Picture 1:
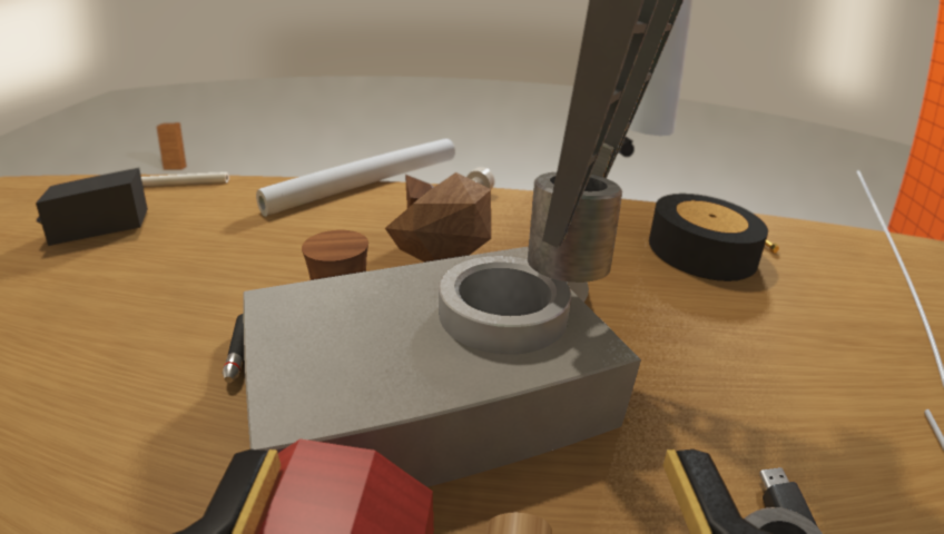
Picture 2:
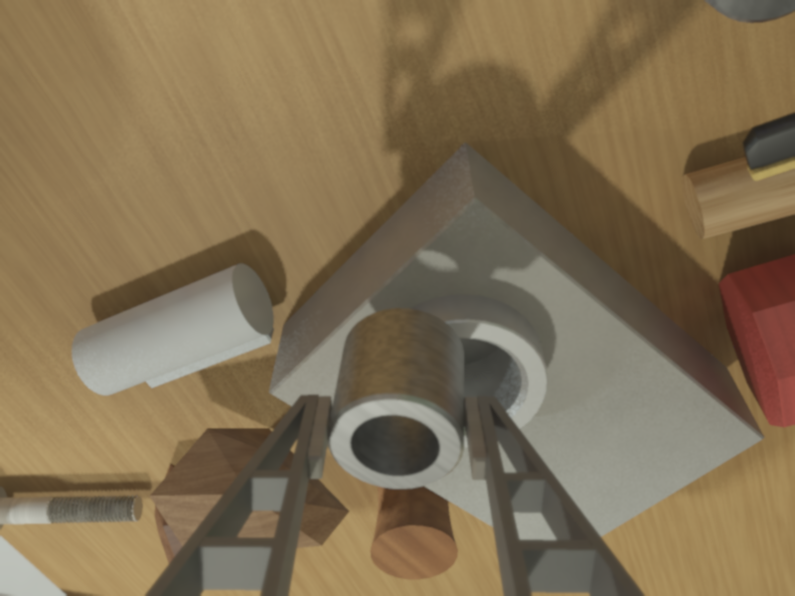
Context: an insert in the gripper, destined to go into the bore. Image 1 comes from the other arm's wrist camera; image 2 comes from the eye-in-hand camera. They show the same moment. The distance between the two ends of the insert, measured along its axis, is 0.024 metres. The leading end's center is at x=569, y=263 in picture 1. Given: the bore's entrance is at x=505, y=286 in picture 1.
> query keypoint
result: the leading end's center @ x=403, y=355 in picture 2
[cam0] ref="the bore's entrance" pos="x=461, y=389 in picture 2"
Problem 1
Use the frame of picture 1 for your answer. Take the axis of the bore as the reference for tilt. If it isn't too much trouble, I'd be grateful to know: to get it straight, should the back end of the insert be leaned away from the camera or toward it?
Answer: Toward

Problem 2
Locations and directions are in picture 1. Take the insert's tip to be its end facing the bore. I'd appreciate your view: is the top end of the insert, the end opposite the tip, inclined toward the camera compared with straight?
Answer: No

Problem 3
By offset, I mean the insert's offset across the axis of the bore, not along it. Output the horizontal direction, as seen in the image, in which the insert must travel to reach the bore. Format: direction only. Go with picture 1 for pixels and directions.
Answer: left

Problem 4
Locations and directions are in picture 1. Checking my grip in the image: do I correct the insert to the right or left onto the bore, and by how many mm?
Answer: Left, 16.9 mm

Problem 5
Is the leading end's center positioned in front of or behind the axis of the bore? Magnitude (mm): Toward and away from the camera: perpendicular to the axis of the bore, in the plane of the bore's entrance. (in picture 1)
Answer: 7.8 mm behind

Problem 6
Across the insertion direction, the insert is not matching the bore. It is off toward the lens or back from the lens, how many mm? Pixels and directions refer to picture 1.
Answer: Back from the lens, 7.8 mm.
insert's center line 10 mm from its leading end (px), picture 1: x=573, y=230
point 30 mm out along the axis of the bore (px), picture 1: x=513, y=184
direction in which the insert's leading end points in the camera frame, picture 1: [-0.04, 0.90, 0.43]
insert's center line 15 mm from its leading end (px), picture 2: x=398, y=410
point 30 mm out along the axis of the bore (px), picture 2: x=472, y=501
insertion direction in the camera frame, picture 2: [0.01, -0.58, 0.81]
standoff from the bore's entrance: 5.4 mm
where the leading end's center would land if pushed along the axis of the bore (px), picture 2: x=403, y=338
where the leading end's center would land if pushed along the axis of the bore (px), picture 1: x=566, y=279

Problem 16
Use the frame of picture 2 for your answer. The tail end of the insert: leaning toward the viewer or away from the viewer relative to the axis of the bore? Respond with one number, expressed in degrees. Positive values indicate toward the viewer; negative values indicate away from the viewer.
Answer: -1
